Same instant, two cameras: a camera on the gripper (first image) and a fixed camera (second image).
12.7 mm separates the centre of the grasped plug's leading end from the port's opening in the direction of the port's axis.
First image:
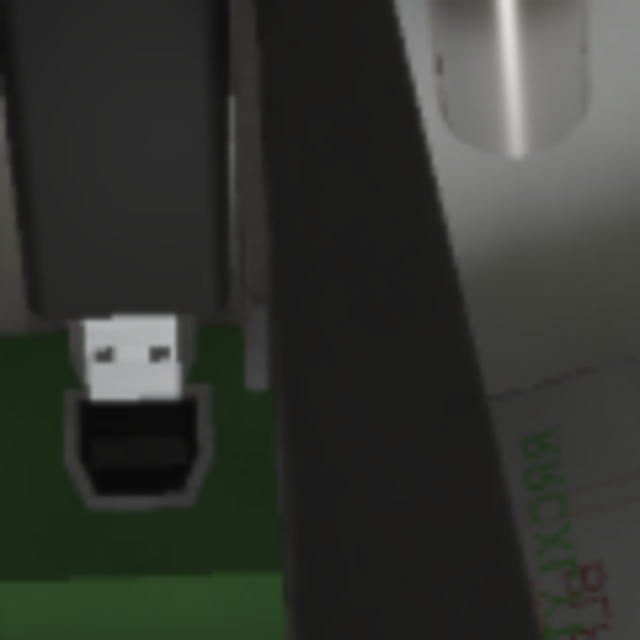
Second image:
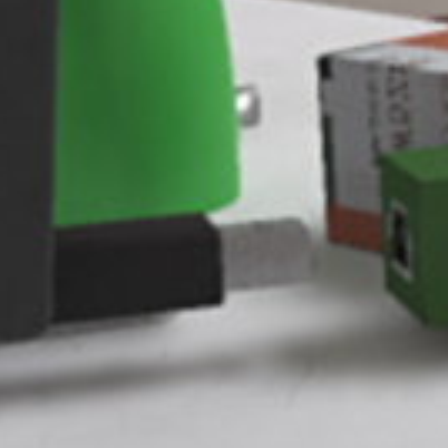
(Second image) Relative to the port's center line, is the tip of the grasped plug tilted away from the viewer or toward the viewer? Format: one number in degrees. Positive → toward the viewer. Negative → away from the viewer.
0
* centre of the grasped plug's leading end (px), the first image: [133, 351]
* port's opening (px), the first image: [138, 446]
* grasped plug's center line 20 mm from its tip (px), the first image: [122, 175]
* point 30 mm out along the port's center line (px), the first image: [123, 199]
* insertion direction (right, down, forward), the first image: [0.02, 0.60, 0.80]
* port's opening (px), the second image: [400, 238]
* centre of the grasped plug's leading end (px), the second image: [305, 248]
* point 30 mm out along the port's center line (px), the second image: [173, 263]
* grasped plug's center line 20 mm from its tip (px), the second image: [152, 264]
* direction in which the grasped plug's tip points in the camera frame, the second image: [0.98, -0.10, 0.19]
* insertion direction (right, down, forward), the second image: [0.98, -0.10, 0.19]
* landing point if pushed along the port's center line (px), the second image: [400, 238]
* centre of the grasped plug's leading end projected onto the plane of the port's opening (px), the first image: [139, 447]
